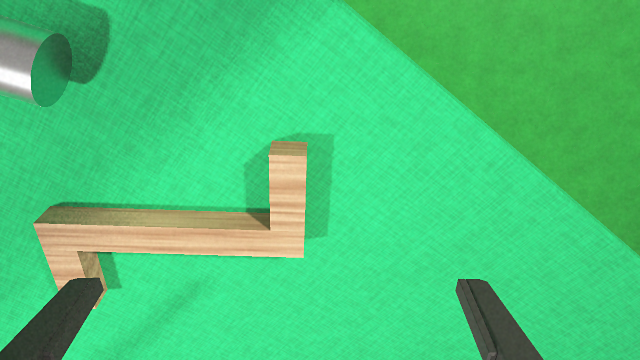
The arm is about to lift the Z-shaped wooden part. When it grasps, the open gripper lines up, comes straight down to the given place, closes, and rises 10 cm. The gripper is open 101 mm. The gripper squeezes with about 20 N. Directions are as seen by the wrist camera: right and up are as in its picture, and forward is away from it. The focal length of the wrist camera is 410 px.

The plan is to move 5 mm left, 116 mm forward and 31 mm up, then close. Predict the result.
It's held firmly, and lifts cleanly.

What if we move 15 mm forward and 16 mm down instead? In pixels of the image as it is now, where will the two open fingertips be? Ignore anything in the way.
(127, 322) and (440, 322)

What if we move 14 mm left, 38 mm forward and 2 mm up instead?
(119, 252) and (386, 253)

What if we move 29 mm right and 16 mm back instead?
(185, 298) and (591, 299)

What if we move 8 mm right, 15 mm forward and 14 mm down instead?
(152, 315) and (466, 316)

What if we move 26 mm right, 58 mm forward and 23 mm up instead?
(236, 195) and (472, 196)

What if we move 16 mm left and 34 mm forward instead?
(108, 259) and (383, 260)

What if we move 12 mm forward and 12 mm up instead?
(123, 234) and (443, 236)
